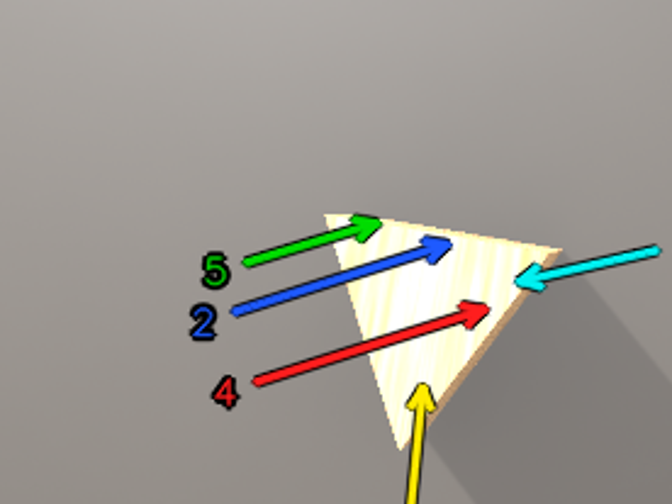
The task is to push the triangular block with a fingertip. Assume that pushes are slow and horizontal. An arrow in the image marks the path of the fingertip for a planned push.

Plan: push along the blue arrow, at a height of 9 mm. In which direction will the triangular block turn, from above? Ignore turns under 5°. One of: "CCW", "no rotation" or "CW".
CW
